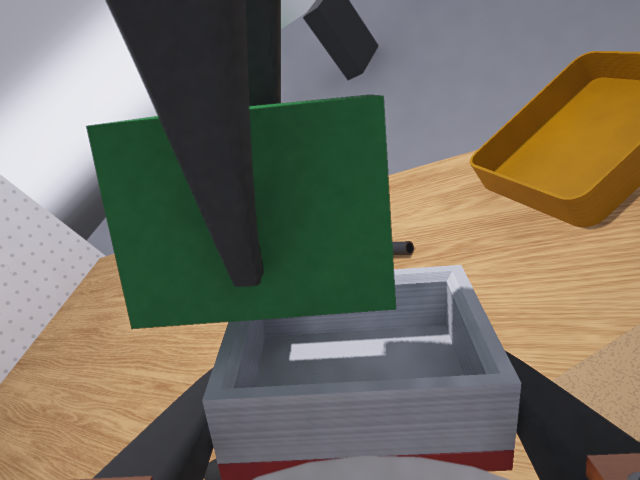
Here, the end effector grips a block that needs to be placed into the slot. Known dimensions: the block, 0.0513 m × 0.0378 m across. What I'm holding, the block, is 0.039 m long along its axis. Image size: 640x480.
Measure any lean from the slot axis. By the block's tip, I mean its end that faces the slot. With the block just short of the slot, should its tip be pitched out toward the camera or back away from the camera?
Back away from the camera

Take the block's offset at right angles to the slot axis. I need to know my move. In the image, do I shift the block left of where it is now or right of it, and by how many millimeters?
Right of it, 17.6 mm

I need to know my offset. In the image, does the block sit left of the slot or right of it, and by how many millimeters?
Left of it, 17.6 mm
